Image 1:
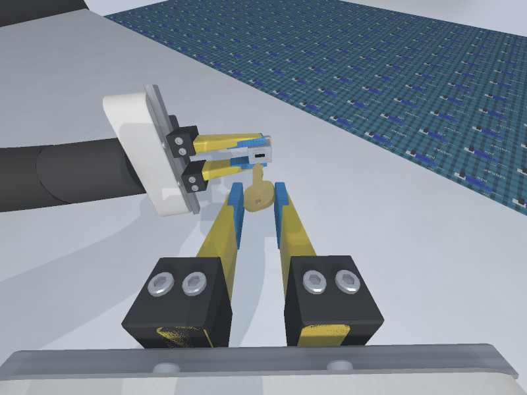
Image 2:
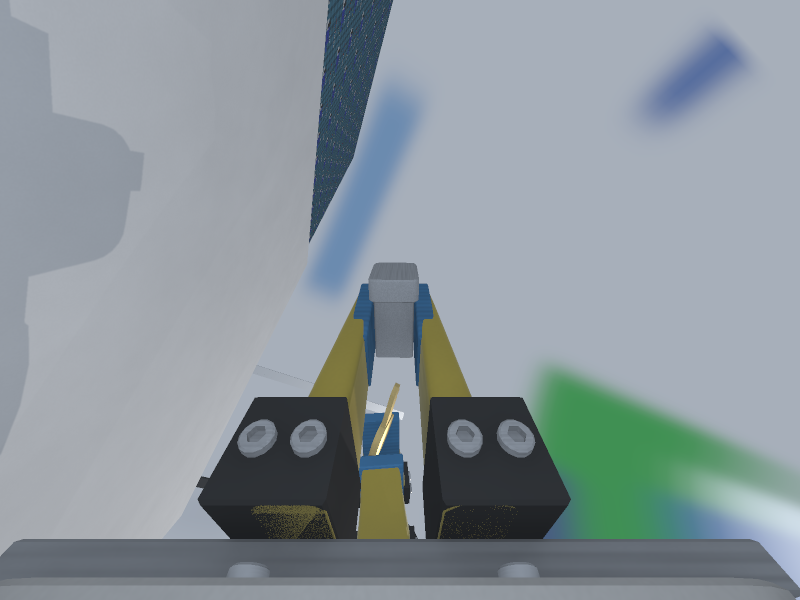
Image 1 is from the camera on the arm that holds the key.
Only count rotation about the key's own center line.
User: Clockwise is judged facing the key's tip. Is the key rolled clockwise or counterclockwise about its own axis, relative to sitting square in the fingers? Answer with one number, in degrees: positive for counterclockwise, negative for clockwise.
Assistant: -24
